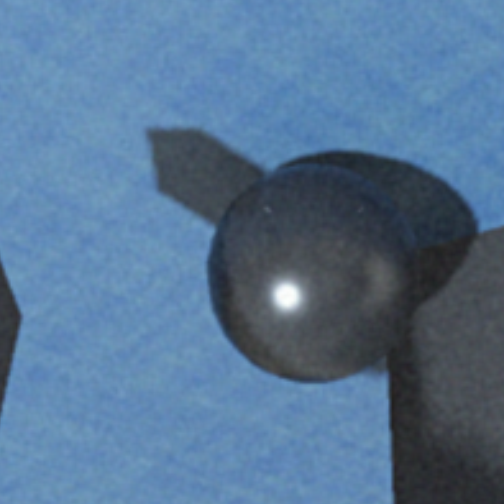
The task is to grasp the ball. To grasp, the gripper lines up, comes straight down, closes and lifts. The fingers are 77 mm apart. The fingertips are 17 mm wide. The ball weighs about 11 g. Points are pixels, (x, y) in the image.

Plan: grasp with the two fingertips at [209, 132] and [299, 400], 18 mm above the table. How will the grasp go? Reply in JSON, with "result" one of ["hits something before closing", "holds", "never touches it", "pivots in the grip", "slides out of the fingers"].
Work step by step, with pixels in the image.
Way in: clear.
The fingers overlap it by 15 mm from their tips.
Width at the pads: 32 mm
Once gripped, the pads press on it about 15° from head-on.
Weight: about 11 g
Center of mass: [313, 271], 8 mm horizontally from the middle of where it's gripped
The pads can hold that.
Answer: {"result": "holds"}
